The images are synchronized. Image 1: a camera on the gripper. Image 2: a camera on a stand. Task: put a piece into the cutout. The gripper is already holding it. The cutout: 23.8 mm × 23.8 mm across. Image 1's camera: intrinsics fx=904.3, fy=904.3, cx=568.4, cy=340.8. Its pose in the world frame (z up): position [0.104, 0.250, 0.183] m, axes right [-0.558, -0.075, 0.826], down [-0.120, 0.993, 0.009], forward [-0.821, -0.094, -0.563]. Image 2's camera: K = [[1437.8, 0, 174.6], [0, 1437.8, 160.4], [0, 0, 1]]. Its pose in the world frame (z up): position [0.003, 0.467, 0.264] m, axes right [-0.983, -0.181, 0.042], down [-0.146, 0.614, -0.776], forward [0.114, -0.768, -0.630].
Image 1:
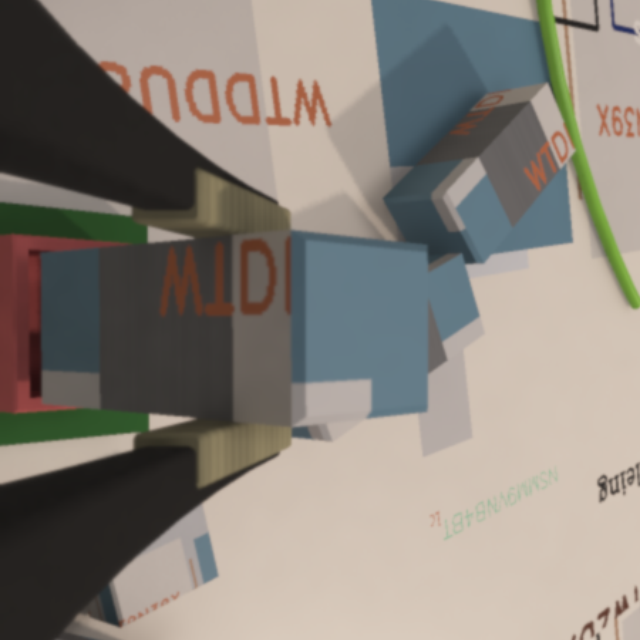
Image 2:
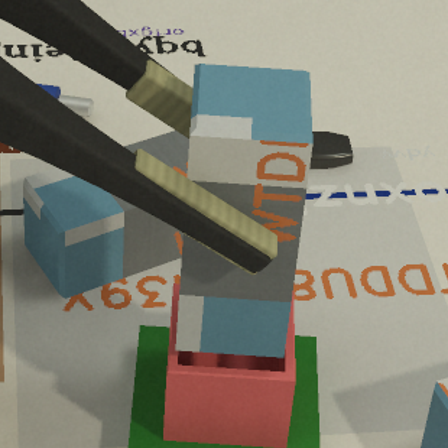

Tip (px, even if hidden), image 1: (111, 328)
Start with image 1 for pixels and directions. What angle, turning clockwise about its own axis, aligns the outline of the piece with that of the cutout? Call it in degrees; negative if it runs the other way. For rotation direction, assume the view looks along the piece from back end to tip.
0
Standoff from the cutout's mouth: 4.0 mm
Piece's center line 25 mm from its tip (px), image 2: (238, 236)
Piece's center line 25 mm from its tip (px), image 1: (201, 328)
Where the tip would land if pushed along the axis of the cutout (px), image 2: (229, 331)
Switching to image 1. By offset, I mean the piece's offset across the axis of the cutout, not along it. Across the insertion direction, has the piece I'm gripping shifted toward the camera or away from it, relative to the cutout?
It has shifted toward the camera.
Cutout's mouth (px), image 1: (102, 324)
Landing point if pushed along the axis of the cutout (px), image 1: (98, 328)
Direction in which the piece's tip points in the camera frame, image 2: [-0.05, 0.78, 0.63]
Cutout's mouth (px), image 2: (232, 329)
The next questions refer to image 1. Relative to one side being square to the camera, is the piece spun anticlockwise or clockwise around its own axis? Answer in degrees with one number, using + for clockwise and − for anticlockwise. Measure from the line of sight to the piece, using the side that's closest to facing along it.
0
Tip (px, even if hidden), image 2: (230, 319)
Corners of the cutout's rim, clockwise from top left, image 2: (182, 289), (284, 296), (285, 372), (177, 364)
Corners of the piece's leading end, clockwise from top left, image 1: (45, 261), (169, 268), (170, 388), (46, 395)
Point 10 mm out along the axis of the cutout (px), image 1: (135, 324)
